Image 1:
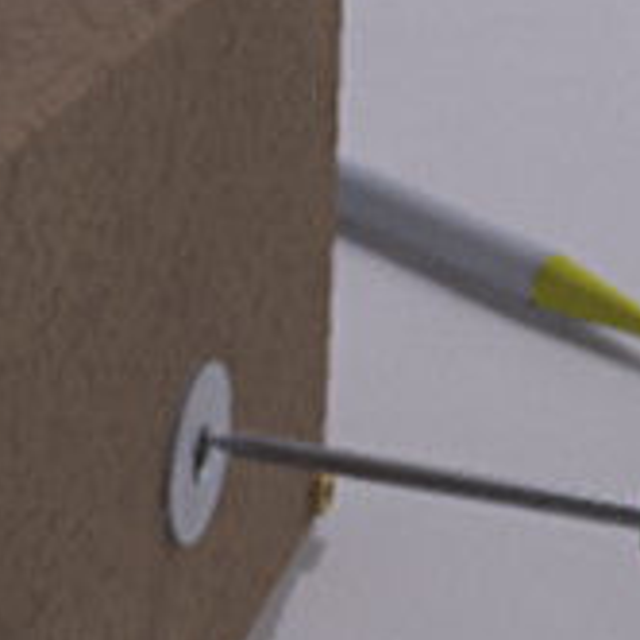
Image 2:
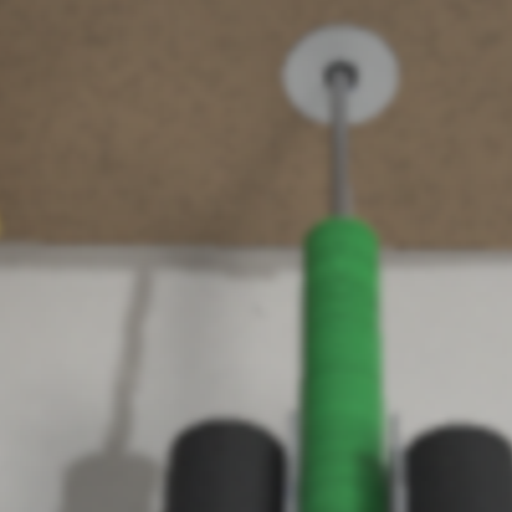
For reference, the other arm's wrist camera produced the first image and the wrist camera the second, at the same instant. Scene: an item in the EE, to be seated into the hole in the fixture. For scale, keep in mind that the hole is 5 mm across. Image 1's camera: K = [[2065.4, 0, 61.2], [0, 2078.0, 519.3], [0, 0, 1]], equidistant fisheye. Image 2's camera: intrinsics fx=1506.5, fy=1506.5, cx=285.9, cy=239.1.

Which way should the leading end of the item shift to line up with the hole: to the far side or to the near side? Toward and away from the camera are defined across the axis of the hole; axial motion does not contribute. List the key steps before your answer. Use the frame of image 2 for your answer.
Image 2: tip at (339,68), hole at (341,77)
Image 1: tip at (203,439), hole at (202,453)
Let g be the gap along the axis, d the offset away from image 2's camera, and s the offset to the right in image 2
s ≈ -0.2 mm
In image 2 it looks -1.2 mm out along the axis: 0.53 g + 0.85 d = -1.2
In image 1 it looks -0.1 mm out along the axis: 0.96 g + 0.14 d + 0.23 s = -0.1
Solving: g = 0.2 mm, d = -1.5 mm
So: far side
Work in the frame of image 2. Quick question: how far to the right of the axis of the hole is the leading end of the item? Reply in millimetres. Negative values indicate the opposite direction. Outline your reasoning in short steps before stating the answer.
Tip at (339,68), hole at (341,77)
Gap along the axis ≈ 0.2 mm
Pushed straight in, it lands at (339,67)
Its miss has a component of 1.6 px left
Scale that way ≈ 7.17 px/mm
Offset = 1.6 / 7.17 = 0.2 mm
So: -0.2
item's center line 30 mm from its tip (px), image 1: (547,499)
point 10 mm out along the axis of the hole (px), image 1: (313,473)
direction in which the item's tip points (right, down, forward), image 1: [-0.93, -0.17, 0.33]
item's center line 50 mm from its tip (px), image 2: (340,300)
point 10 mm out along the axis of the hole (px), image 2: (341,116)
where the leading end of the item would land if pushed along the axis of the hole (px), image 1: (201,439)
